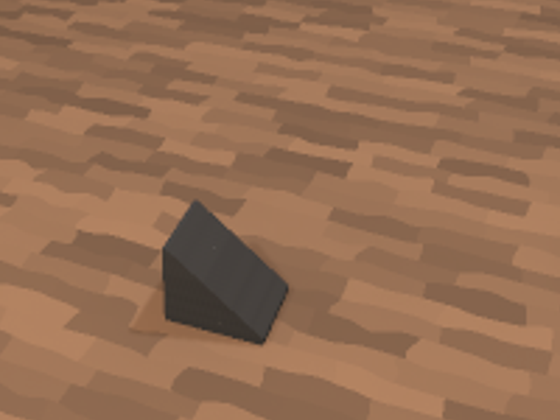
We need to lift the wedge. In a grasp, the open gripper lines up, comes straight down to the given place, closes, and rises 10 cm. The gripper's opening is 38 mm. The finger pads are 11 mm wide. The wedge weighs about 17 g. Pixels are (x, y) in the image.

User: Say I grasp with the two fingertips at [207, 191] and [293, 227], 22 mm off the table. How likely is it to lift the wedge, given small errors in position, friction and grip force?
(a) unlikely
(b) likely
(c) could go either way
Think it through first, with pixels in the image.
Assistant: Way in: clear.
Between the pads: nothing. They close 9 mm to the side of it.
Answer: a
